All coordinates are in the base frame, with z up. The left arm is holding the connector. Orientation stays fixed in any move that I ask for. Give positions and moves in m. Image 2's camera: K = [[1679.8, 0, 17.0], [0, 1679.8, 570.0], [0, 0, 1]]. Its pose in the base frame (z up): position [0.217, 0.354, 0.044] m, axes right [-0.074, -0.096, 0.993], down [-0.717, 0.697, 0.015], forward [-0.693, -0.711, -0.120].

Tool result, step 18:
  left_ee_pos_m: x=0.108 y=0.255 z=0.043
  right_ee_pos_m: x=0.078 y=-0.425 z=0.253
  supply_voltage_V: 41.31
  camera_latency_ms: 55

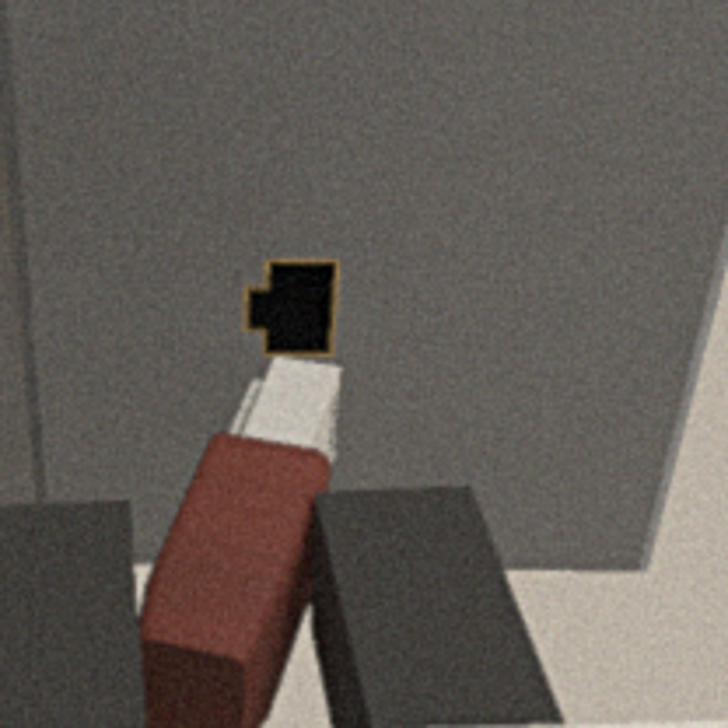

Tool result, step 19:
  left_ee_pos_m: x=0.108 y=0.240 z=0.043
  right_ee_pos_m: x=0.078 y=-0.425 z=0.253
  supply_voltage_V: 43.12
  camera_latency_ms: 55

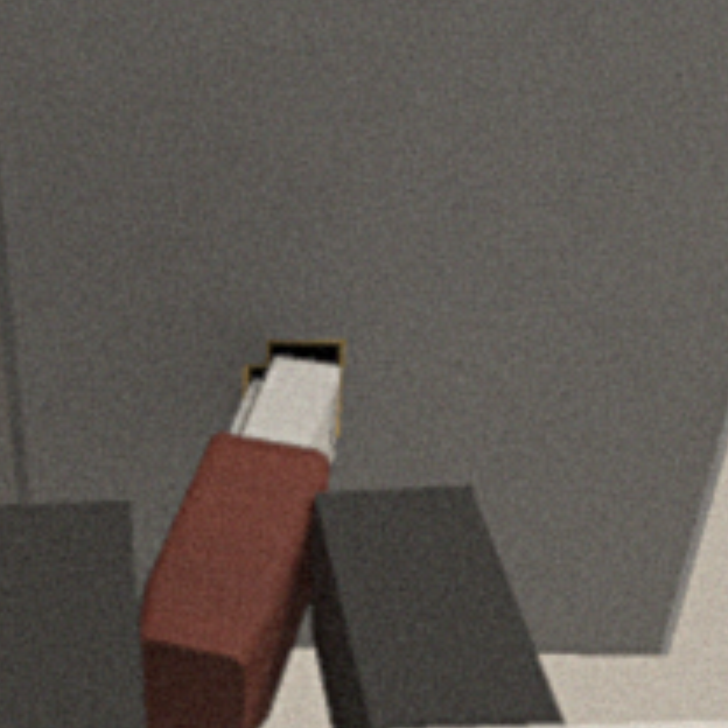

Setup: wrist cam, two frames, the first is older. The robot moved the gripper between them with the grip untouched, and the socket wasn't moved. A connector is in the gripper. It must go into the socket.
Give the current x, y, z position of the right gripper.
x=0.078 y=-0.425 z=0.253

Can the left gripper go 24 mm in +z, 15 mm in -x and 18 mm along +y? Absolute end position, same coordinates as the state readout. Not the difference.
x=0.093 y=0.258 z=0.067
